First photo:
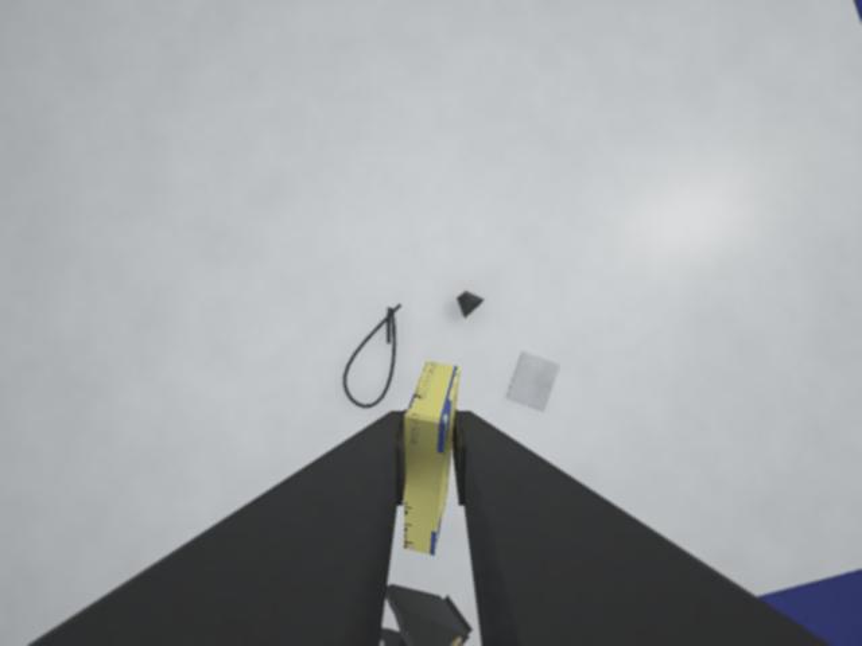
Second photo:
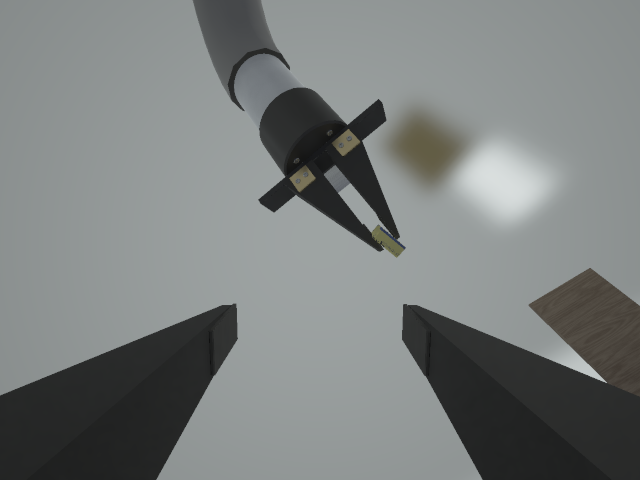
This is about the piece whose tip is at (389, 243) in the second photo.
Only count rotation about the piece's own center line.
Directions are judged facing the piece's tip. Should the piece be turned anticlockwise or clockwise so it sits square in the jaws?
Clockwise

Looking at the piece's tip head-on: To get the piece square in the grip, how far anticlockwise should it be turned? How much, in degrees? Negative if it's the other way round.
-13

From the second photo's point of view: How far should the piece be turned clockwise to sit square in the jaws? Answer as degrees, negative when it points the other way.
13

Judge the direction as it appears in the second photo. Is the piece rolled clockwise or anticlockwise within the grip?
Anticlockwise
